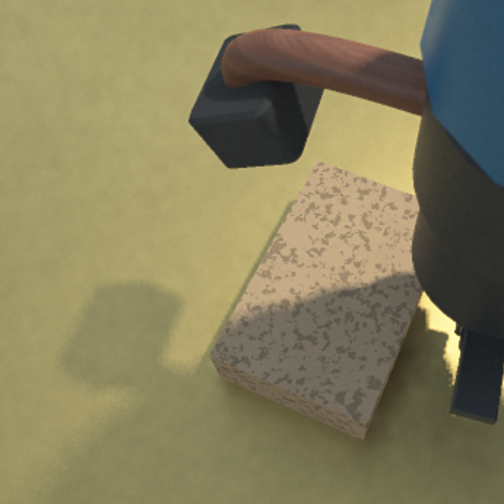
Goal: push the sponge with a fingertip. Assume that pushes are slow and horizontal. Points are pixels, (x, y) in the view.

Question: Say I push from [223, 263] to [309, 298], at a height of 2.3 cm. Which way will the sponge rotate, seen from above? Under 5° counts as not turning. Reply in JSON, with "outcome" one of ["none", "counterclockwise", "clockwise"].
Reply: {"outcome": "counterclockwise"}
